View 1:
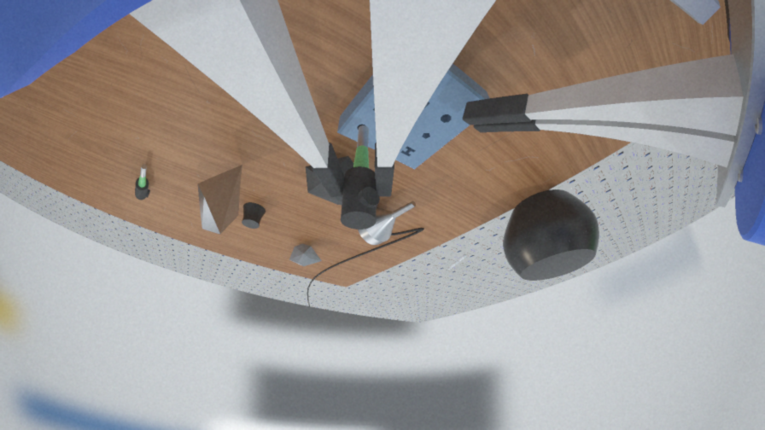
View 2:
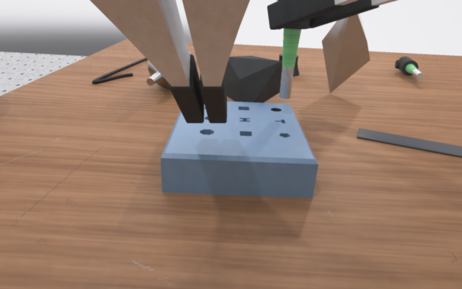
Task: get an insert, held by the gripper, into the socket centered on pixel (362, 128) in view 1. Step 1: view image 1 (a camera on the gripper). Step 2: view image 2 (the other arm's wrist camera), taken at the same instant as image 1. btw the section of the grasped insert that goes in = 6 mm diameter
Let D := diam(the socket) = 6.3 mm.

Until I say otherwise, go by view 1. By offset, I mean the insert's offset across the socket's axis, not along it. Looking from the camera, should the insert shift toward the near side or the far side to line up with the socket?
Far side

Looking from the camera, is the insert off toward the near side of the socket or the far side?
Near side
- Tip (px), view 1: (363, 129)
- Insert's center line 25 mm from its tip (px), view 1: (361, 160)
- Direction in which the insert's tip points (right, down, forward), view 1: [0.00, -0.86, 0.52]
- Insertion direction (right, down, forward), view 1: [0.00, -0.86, 0.52]
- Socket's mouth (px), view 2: (276, 109)
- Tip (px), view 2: (284, 97)
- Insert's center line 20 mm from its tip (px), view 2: (289, 59)
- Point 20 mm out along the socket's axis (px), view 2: (279, 74)
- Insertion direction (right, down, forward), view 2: [-0.05, 0.91, 0.42]
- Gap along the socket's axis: 9.6 mm
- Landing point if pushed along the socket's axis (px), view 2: (282, 114)
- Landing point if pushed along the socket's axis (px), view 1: (364, 118)
